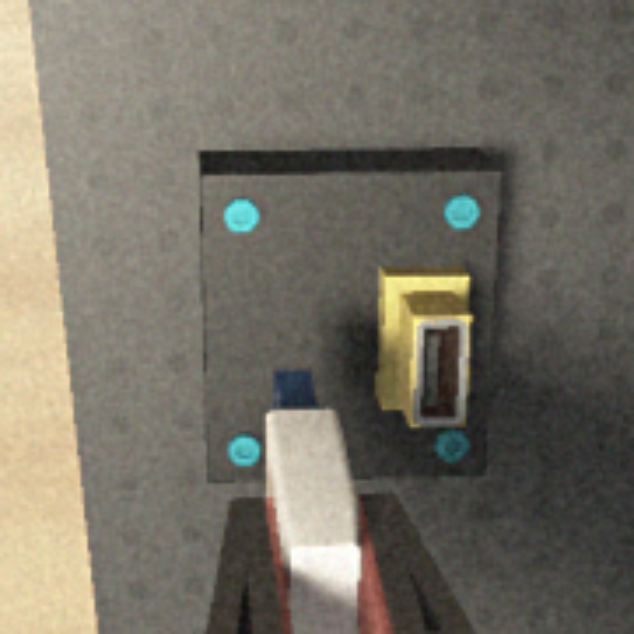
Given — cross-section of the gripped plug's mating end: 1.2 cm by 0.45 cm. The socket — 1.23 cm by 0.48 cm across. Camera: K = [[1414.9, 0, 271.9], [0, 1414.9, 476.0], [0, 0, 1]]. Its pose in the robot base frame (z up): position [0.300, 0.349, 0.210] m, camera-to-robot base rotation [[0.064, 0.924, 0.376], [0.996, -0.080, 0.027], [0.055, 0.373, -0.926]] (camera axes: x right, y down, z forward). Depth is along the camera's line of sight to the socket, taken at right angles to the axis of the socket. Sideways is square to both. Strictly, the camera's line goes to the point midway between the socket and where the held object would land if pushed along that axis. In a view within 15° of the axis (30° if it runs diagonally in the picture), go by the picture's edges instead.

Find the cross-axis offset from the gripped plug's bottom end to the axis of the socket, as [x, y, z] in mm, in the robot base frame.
[-0.1, 19.8, 0.0]

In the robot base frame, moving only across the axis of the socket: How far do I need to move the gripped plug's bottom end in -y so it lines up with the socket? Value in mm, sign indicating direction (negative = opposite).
-20

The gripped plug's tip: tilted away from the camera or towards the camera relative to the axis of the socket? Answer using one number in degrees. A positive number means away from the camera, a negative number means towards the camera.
-10

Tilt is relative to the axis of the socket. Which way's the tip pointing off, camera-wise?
Toward the camera.

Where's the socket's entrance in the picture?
(440, 372)

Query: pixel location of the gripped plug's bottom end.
(291, 412)

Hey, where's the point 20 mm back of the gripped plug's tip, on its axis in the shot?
(307, 504)

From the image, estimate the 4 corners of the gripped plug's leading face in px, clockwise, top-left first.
(273, 369), (311, 368), (309, 454), (272, 455)

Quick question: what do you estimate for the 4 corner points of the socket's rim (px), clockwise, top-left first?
(423, 327), (461, 326), (456, 417), (420, 418)

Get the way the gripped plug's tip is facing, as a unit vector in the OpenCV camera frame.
[-0.07, -0.53, 0.84]

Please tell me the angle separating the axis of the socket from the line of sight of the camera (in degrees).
20

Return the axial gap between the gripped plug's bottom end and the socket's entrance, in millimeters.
11

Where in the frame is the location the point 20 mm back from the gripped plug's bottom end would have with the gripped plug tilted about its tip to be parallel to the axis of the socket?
(304, 474)

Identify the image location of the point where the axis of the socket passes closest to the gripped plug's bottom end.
(454, 399)

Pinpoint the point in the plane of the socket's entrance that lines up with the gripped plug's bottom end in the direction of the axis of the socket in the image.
(286, 385)
